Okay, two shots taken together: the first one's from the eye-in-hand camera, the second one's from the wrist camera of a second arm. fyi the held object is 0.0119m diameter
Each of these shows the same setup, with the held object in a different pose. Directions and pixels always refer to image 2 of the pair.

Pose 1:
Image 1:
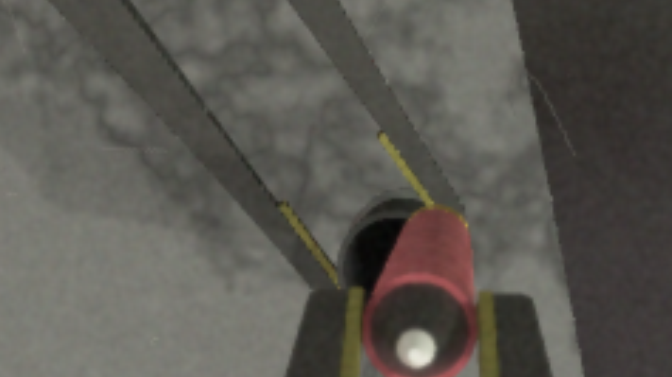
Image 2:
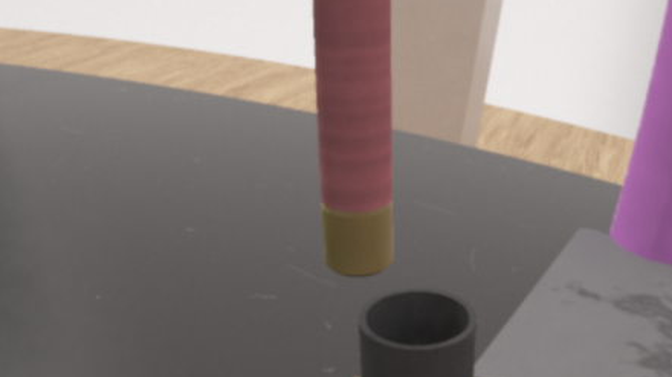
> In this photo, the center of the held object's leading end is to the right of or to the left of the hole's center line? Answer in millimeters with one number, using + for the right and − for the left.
-10.2
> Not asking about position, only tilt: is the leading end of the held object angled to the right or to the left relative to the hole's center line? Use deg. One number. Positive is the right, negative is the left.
0
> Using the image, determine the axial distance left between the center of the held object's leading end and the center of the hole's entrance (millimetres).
11.4 mm

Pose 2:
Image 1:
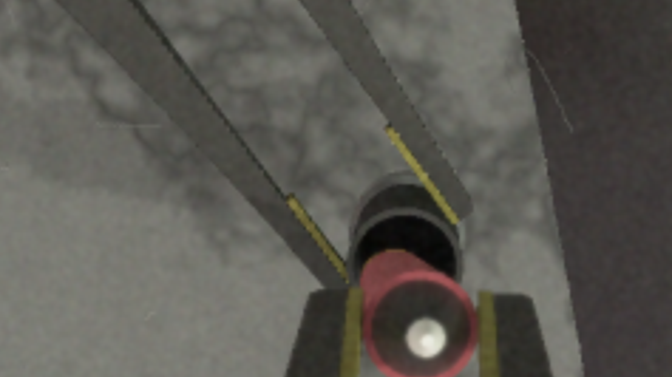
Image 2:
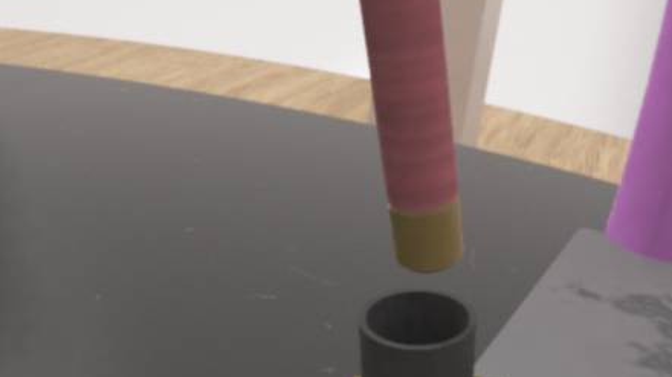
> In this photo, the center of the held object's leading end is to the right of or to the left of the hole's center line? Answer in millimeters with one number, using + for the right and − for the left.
2.1
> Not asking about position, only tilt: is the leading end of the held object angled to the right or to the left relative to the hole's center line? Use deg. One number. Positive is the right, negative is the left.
6
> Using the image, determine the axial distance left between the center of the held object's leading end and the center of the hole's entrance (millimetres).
12.2 mm

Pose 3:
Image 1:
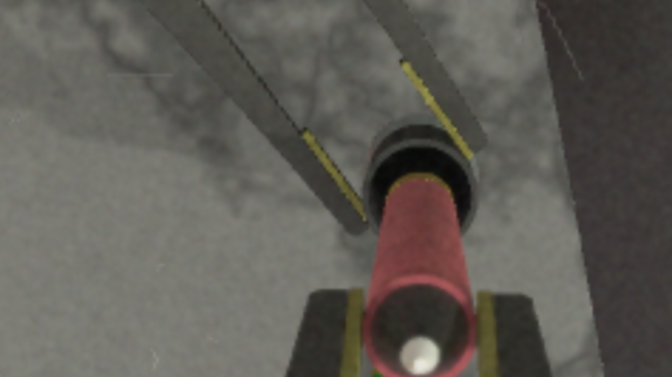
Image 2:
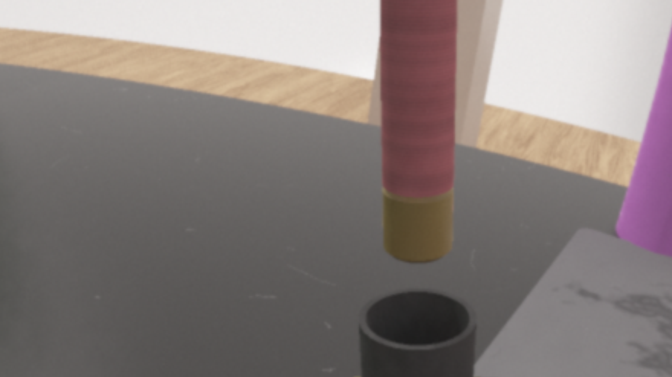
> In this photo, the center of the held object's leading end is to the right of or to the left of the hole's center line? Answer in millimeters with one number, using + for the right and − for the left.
0.0
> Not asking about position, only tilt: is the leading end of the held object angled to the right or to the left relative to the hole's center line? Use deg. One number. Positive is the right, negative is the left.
0
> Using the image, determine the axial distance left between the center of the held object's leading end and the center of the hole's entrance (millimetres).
13.5 mm
